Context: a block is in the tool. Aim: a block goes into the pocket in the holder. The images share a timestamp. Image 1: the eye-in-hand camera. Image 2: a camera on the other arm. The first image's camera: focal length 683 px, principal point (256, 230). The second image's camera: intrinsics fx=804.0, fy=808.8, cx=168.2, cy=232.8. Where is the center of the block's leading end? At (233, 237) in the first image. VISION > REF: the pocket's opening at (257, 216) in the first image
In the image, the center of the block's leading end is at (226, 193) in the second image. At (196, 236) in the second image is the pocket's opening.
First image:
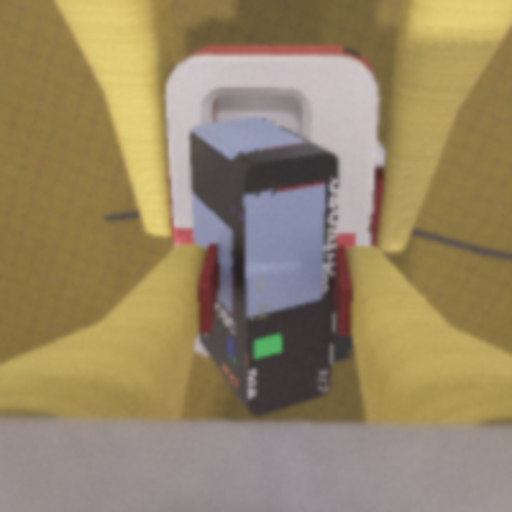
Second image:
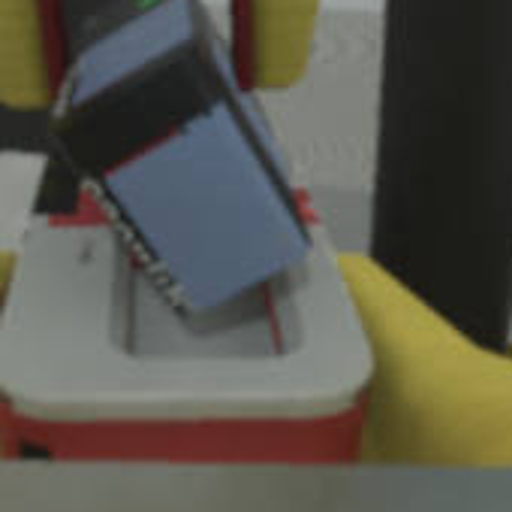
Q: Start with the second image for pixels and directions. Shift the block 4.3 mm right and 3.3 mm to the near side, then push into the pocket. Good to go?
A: No. That move goes the wrong way. Tilt the block's tail end 31° right, pivoting on its leading end. Shift the block 4.3 mm left and 3.3 mm to the near side. Then guide it straight in.

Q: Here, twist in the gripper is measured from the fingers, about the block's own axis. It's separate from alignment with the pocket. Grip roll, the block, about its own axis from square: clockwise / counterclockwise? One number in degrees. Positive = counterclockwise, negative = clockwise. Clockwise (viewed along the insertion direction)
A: 0
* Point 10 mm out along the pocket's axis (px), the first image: (251, 233)
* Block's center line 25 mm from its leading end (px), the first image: (285, 286)
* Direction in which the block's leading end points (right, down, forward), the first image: [-0.42, -0.37, 0.83]
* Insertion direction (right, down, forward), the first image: [0.11, -0.39, 0.91]
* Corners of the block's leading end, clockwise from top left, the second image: (169, 155), (260, 102), (315, 251), (178, 323)
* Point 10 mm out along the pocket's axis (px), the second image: (197, 174)
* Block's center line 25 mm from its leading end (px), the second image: (135, 48)
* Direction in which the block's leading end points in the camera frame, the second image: [0.52, 0.75, 0.41]
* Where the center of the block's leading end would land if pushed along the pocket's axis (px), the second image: (225, 226)
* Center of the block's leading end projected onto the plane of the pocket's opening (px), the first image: (237, 227)
